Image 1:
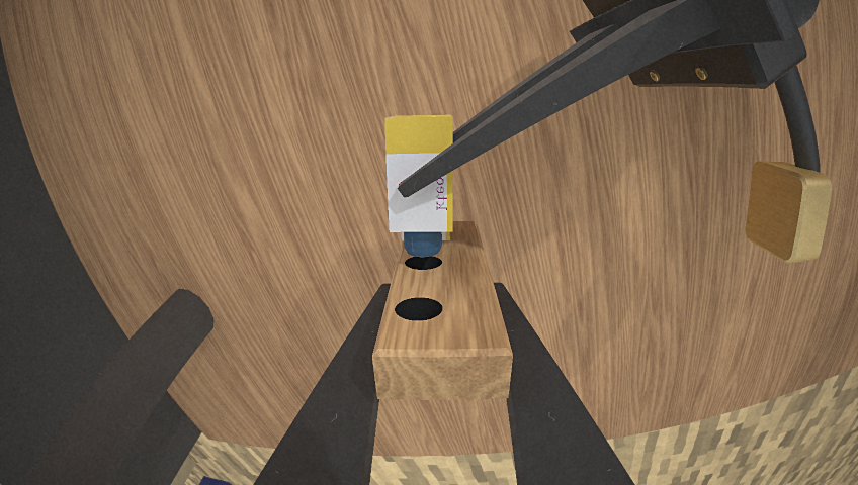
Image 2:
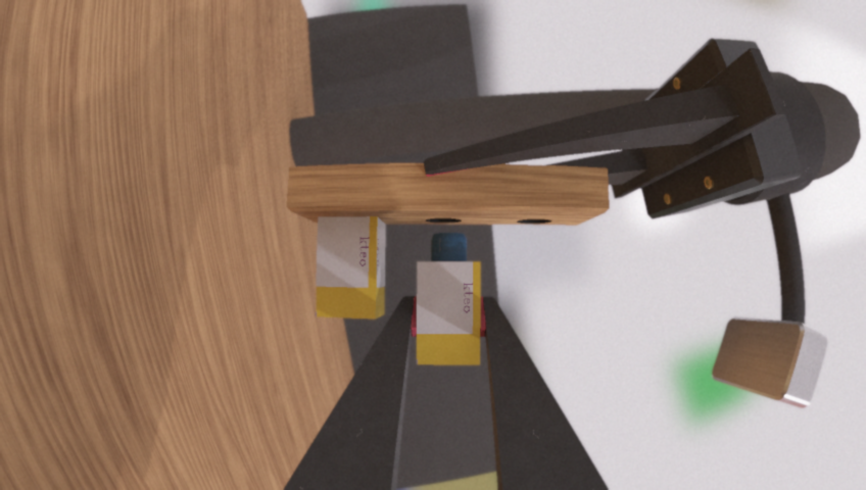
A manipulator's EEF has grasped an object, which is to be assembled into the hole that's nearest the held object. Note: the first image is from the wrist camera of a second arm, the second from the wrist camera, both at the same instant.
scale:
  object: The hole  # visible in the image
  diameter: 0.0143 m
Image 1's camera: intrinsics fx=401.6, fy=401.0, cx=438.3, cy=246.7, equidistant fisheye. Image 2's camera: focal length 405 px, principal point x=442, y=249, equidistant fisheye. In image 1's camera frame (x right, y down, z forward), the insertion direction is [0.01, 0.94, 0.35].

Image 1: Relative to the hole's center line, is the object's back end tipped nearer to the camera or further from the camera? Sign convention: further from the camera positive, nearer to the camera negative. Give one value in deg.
0
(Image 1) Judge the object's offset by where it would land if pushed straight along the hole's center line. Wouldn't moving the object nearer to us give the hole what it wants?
No
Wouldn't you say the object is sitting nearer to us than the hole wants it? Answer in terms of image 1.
Yes
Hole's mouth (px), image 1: x=423, y=262
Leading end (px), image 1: x=423, y=250
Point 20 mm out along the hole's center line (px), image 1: x=422, y=210
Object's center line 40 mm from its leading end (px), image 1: x=420, y=141
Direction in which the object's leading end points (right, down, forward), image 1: [0.01, 0.94, 0.35]
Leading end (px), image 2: x=449, y=234
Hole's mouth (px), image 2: x=443, y=220
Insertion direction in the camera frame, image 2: [0.01, -1.00, 0.08]
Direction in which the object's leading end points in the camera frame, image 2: [0.01, -1.00, 0.08]
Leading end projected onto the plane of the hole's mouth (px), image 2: x=449, y=220
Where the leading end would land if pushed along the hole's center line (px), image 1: x=423, y=264
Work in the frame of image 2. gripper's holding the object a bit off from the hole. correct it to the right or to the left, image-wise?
to the left
